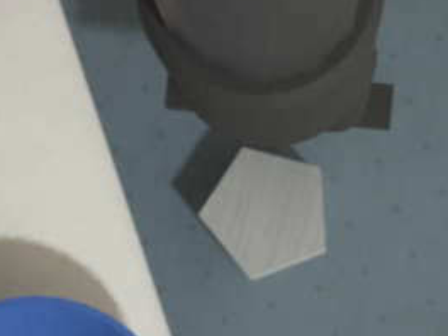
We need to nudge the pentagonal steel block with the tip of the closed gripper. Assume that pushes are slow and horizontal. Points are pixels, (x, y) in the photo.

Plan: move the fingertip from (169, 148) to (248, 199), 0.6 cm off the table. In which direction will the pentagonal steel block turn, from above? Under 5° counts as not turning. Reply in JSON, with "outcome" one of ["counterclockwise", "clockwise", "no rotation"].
{"outcome": "no rotation"}
